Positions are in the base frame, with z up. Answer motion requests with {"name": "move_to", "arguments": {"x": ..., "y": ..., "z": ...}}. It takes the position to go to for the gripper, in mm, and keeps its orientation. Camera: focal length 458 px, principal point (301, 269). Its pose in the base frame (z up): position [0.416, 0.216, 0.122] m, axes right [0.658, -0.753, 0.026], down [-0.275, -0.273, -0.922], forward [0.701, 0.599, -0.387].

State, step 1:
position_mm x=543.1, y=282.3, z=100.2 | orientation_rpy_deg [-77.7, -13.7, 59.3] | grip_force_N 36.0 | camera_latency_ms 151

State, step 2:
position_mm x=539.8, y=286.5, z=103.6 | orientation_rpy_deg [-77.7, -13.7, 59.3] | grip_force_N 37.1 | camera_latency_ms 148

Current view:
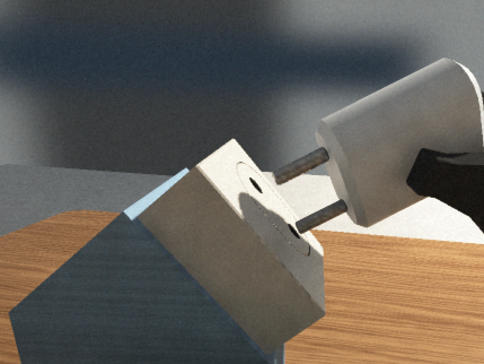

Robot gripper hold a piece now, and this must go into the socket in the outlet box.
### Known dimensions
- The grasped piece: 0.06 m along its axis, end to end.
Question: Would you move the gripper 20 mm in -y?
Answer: {"name": "move_to", "arguments": {"x": 539.8, "y": 266.5, "z": 103.6}}
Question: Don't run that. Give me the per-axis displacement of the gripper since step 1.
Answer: x=-3.3, y=4.2, z=3.4
